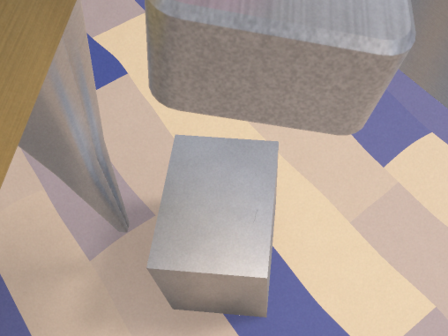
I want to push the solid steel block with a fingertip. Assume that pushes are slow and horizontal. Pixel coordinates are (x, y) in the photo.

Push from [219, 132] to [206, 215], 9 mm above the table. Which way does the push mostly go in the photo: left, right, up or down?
down

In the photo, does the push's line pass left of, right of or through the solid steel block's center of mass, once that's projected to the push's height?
Left of it

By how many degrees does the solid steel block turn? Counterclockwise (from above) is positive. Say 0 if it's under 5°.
10
